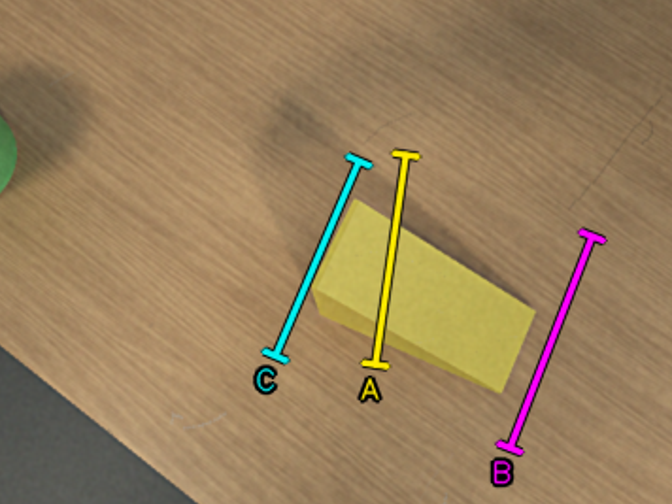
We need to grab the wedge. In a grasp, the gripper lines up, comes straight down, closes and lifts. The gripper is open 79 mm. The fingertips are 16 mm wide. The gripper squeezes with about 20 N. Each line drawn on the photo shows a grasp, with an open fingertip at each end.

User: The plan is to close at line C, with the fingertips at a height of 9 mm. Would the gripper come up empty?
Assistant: Yes.
